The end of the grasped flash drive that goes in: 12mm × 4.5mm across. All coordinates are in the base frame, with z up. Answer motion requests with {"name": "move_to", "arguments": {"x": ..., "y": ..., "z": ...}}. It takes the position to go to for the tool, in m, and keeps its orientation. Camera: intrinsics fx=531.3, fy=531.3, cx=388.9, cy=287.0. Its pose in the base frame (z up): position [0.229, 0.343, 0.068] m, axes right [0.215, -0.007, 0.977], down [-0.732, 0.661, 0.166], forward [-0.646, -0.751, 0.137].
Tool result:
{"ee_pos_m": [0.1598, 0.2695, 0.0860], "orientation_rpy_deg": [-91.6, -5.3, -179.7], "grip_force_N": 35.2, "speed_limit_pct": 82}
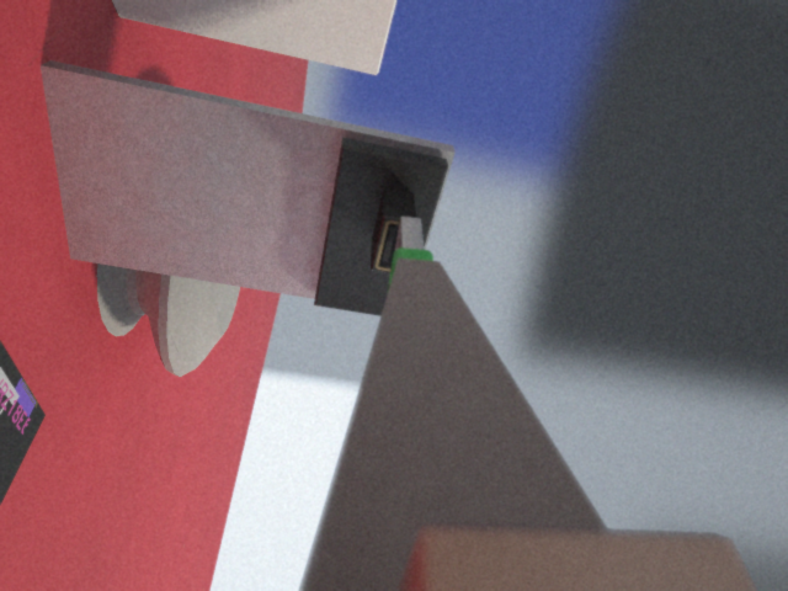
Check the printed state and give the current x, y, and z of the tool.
[0.1598, 0.2695, 0.0860]
